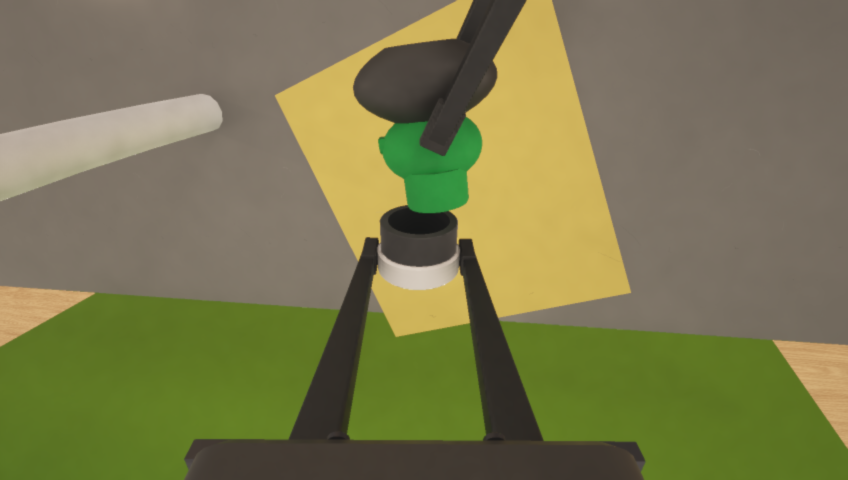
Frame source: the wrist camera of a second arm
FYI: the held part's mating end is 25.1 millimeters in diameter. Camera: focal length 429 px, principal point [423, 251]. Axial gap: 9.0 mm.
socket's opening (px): [418, 219]
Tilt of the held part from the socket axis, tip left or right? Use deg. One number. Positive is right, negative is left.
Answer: 8
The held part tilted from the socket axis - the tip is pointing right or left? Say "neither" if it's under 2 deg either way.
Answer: right
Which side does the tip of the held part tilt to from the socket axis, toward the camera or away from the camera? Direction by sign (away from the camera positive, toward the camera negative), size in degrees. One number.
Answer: -6
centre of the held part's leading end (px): [438, 202]
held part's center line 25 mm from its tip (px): [431, 140]
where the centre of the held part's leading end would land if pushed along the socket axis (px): [437, 222]
